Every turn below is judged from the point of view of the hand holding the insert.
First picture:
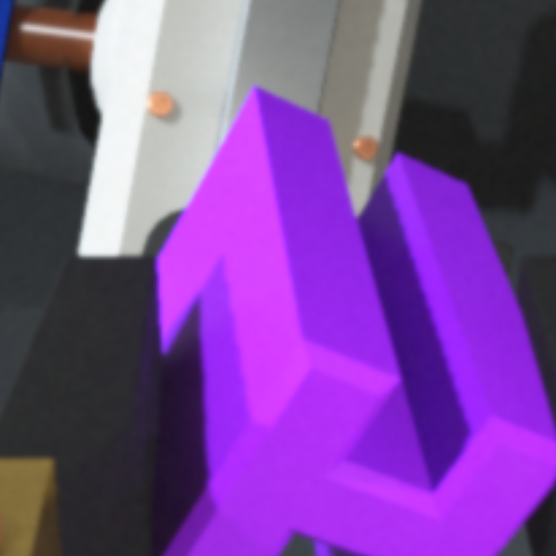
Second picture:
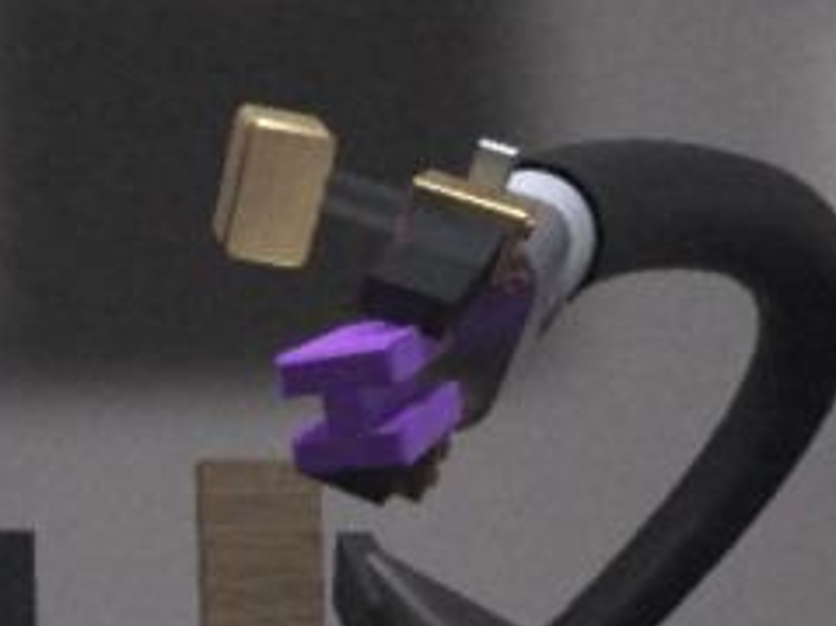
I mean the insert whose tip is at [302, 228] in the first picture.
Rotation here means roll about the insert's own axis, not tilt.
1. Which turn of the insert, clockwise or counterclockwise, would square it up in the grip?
counterclockwise
